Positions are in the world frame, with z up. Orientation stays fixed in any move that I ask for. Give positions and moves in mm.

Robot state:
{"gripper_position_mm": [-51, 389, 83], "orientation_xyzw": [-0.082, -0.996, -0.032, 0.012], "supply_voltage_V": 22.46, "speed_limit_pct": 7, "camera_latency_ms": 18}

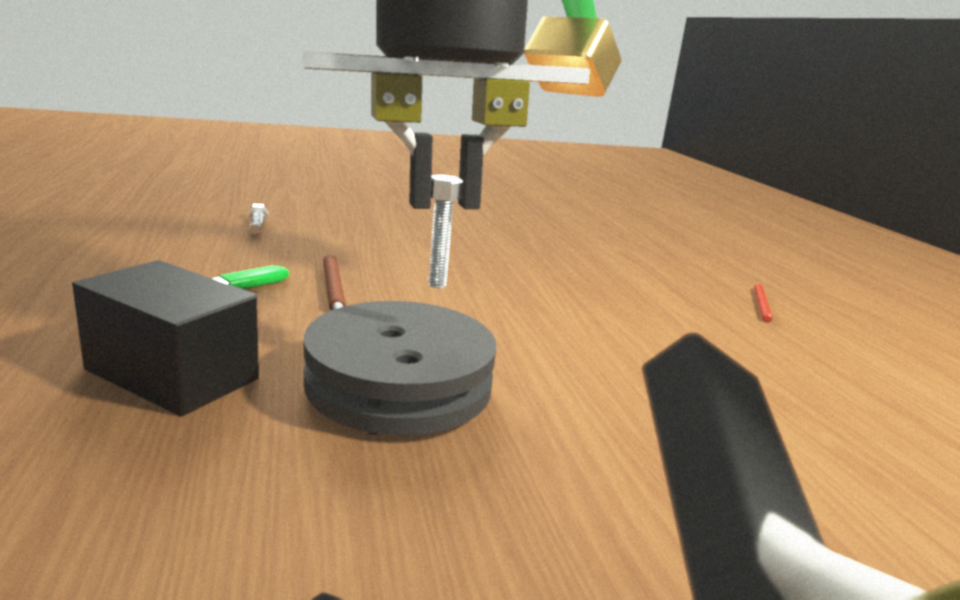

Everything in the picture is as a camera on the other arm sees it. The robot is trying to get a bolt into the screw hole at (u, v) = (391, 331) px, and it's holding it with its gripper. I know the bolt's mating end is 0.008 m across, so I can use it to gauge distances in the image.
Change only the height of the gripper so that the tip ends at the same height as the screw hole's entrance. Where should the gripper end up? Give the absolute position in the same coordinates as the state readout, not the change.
[-51, 389, 62]
